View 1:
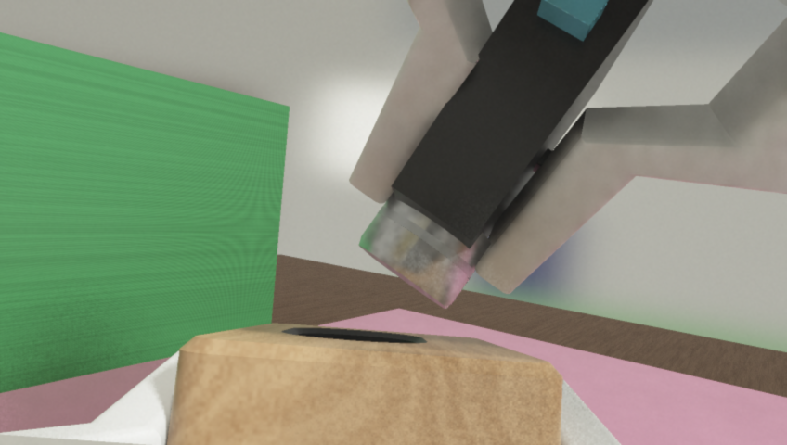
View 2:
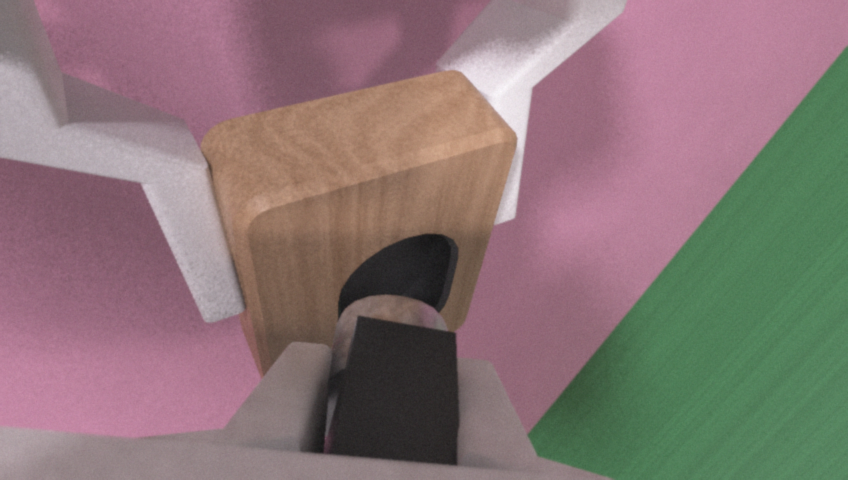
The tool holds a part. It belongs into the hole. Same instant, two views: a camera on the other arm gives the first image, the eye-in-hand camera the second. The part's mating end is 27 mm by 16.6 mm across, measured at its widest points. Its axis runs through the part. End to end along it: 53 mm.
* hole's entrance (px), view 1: [356, 334]
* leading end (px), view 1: [403, 278]
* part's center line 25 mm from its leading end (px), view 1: [493, 152]
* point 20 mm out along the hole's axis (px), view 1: [366, 213]
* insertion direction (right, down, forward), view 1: [-0.07, 0.99, -0.15]
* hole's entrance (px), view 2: [398, 298]
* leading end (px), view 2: [387, 344]
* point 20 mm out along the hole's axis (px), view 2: [454, 396]
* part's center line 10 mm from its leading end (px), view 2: [380, 403]
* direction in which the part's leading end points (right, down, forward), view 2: [0.05, -0.74, 0.68]
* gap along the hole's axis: 9.4 mm
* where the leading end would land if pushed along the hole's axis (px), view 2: [362, 298]
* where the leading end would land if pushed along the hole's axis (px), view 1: [399, 339]
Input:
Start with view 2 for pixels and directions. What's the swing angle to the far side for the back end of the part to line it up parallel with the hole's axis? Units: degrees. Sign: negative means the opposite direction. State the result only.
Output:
13
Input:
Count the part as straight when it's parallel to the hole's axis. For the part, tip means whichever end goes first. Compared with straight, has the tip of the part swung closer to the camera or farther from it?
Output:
farther
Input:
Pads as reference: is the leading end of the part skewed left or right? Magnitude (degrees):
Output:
0 deg
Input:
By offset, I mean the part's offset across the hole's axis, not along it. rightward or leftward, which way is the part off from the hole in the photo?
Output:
leftward
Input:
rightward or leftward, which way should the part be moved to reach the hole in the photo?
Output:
rightward
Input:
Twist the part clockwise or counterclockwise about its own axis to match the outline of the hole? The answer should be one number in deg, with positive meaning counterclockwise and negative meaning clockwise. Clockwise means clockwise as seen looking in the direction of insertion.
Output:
8
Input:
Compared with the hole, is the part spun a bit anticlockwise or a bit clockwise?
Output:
clockwise
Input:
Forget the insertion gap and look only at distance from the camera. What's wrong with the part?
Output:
Too close to the camera.
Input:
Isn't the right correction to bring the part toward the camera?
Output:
No
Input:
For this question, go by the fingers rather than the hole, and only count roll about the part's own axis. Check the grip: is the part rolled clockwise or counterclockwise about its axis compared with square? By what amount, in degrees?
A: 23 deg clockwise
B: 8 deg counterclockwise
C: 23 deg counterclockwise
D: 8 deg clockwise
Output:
D
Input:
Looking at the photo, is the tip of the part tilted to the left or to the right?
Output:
To the right.
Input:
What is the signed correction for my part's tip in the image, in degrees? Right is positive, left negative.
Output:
-28°
